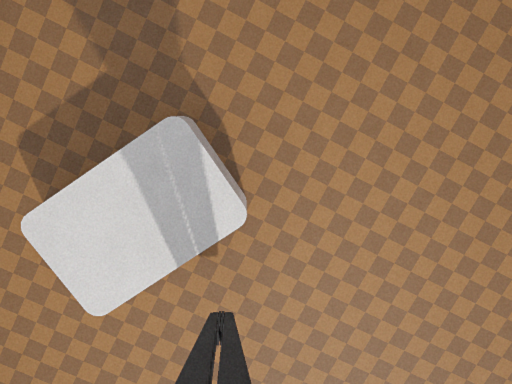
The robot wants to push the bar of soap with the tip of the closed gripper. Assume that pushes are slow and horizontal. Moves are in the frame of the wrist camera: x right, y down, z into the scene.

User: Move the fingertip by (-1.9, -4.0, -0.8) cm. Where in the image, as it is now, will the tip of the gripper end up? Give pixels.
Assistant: (175, 228)

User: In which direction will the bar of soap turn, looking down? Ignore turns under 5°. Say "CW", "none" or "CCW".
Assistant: CCW

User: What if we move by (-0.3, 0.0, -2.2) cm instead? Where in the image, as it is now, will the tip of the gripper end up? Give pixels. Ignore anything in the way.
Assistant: (208, 335)

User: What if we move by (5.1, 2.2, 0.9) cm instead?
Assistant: (334, 360)
